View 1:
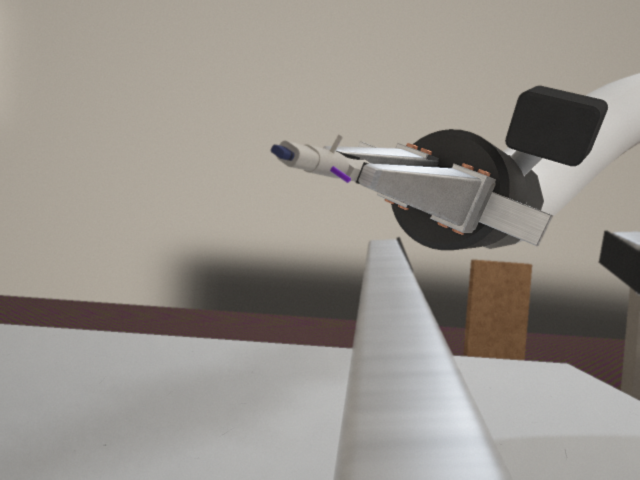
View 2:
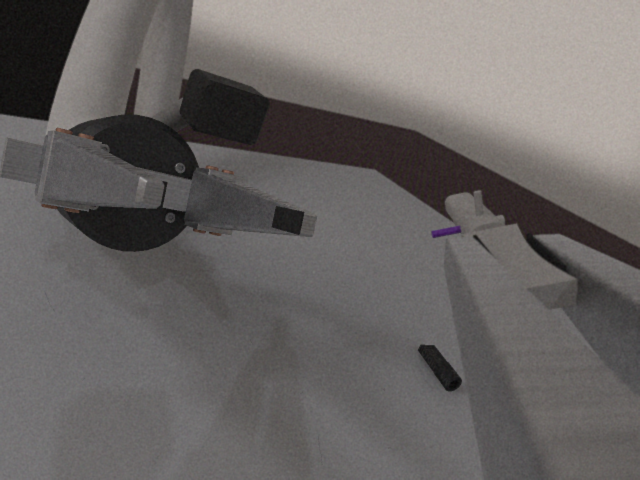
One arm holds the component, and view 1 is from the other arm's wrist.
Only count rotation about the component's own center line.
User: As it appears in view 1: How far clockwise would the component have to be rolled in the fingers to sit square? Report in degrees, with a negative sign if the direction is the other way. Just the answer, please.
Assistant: -10
